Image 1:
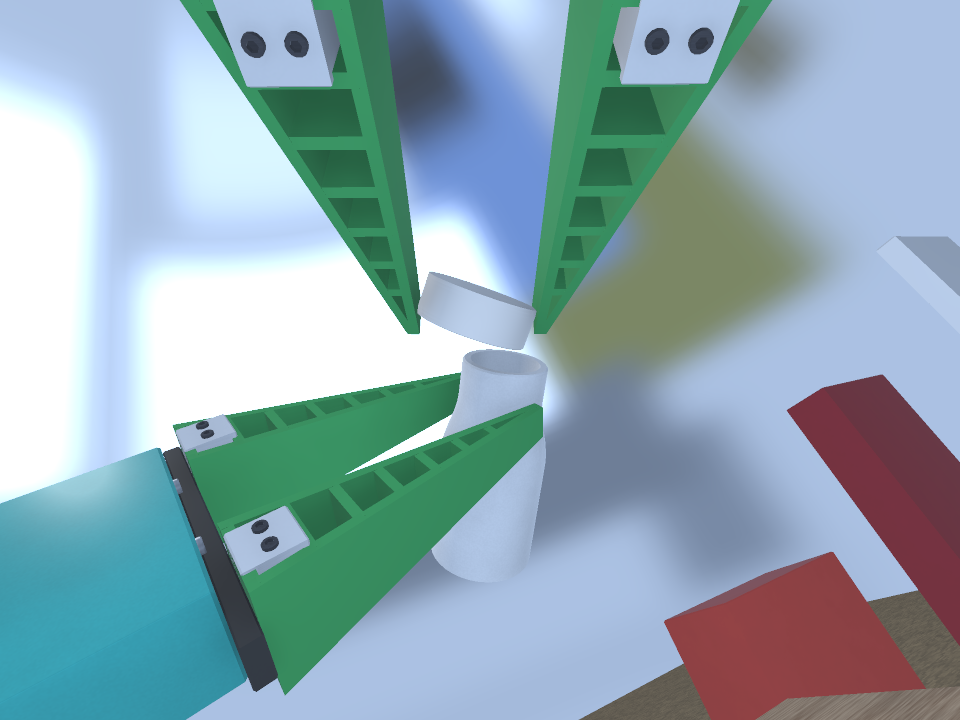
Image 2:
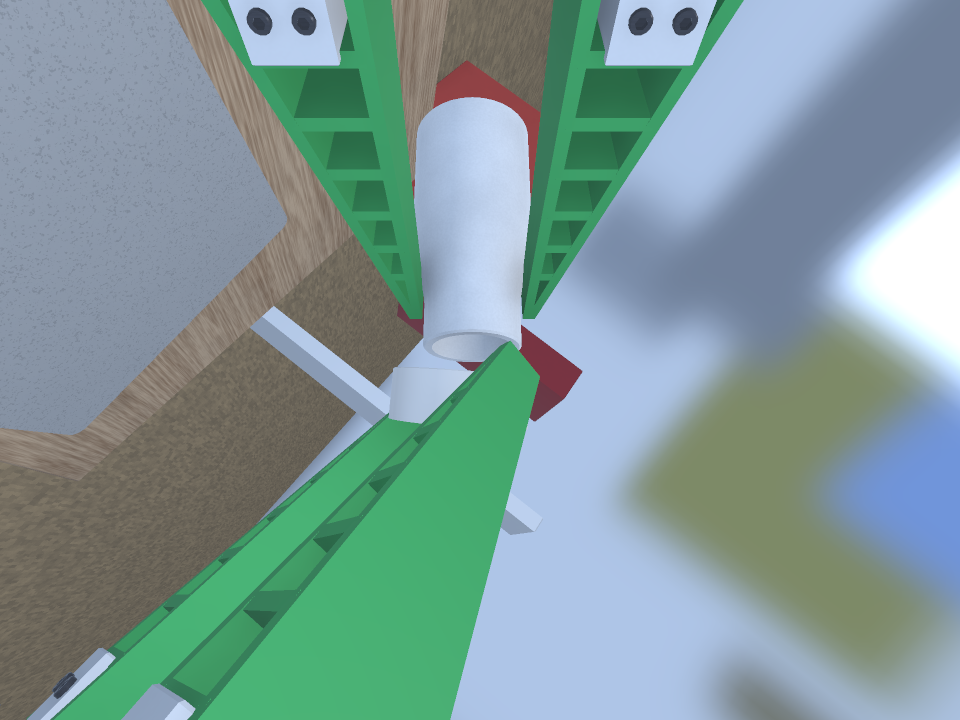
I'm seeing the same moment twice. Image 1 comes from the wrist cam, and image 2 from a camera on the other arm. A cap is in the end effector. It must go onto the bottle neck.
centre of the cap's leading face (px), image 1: (470, 329)
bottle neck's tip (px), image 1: (505, 361)
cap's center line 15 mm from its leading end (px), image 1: (482, 292)
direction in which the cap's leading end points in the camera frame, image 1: [-0.33, 0.92, 0.19]
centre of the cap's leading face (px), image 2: (462, 373)
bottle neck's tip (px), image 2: (472, 348)
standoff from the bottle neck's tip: 16.7 mm
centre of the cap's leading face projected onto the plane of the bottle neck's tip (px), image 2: (462, 324)
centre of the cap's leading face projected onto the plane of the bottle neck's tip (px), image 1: (465, 369)
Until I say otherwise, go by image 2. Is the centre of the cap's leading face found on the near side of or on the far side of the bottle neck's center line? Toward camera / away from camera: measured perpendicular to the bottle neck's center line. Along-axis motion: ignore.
near side
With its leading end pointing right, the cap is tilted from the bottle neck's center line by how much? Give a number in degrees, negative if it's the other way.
4.5
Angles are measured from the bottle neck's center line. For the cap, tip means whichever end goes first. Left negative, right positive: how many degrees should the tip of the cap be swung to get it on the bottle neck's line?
-4.5°
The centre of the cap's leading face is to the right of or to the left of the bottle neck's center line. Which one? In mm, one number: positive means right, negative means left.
-3.4
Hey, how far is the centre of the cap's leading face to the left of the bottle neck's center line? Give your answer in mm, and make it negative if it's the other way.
3.4
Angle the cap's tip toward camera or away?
away
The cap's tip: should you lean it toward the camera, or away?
away
